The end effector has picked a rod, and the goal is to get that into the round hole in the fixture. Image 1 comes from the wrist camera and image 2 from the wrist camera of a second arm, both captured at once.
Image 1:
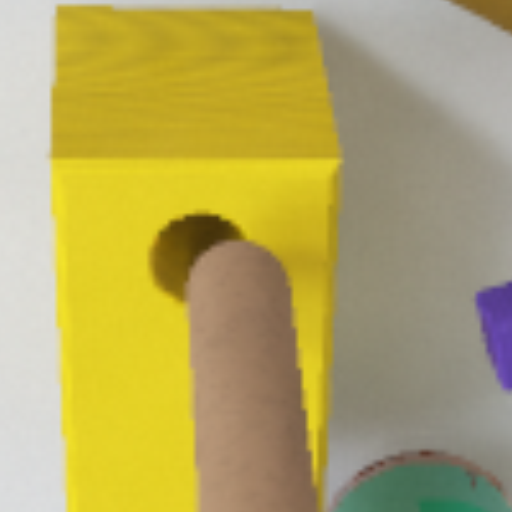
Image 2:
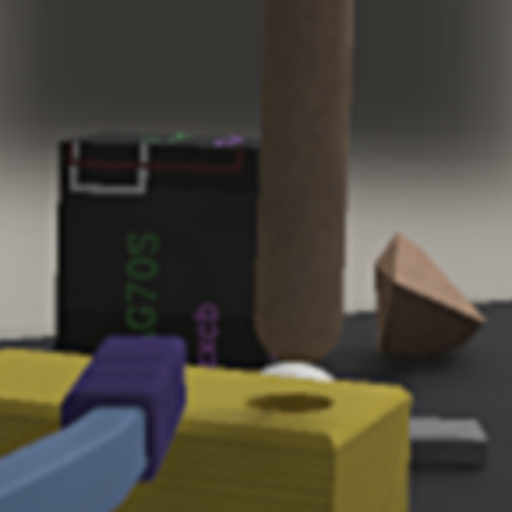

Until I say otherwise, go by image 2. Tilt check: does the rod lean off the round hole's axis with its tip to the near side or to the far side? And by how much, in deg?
0 degrees
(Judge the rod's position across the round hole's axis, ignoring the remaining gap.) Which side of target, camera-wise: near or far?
Near.
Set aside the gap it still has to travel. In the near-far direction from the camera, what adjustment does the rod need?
Move it farther from the camera.
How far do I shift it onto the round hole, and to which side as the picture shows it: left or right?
1.0 mm to the left
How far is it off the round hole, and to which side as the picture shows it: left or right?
1.0 mm to the right
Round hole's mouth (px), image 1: (202, 261)
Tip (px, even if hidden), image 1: (236, 268)
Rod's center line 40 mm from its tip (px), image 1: (254, 467)
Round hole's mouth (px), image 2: (289, 401)
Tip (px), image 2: (297, 362)
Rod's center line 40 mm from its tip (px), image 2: (307, 53)
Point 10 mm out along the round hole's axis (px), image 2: (291, 326)
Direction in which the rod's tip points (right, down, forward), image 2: [-0.03, 1.00, 0.03]
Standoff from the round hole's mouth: 6.1 mm
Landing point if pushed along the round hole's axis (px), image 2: (296, 409)
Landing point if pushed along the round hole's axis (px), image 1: (234, 242)
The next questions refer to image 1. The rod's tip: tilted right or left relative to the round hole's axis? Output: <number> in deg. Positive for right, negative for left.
0
